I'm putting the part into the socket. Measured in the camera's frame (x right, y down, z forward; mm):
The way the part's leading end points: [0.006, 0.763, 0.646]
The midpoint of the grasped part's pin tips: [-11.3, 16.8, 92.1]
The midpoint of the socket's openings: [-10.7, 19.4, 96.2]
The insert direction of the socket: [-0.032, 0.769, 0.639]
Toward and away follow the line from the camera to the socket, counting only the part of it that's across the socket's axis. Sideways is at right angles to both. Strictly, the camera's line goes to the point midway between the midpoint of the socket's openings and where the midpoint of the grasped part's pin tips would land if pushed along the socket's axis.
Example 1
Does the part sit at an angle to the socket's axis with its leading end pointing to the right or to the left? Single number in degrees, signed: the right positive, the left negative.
2
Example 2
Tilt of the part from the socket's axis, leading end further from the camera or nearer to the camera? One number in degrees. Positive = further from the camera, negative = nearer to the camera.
0
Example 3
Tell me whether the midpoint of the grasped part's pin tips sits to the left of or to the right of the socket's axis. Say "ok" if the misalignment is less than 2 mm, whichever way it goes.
ok
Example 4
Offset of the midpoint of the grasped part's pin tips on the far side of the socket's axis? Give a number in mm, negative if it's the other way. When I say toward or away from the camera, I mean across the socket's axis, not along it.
-1.5
